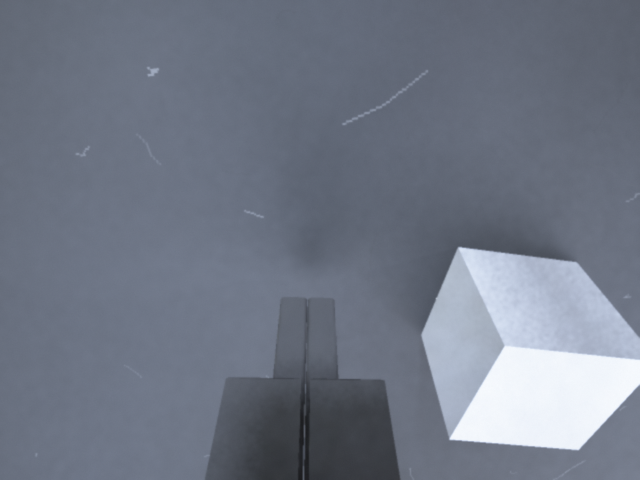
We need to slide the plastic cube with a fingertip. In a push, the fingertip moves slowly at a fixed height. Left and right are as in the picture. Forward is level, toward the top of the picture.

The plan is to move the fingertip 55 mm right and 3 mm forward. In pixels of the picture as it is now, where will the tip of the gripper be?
(480, 300)

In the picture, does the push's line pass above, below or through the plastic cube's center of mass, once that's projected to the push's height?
Above it

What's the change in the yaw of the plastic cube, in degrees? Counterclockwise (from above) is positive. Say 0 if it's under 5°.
-17

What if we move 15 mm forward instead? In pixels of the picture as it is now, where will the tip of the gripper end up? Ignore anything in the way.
(306, 272)
